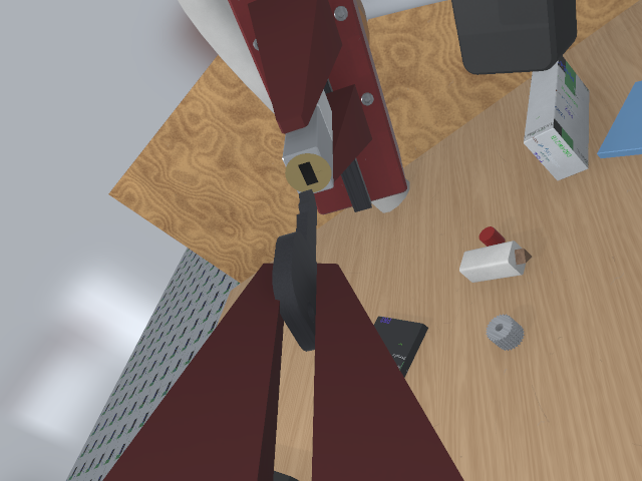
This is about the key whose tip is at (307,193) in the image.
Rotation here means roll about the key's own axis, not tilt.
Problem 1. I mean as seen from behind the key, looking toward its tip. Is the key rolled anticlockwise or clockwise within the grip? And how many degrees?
20° anticlockwise

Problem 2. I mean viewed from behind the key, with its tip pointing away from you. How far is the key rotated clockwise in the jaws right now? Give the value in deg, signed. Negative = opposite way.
-20
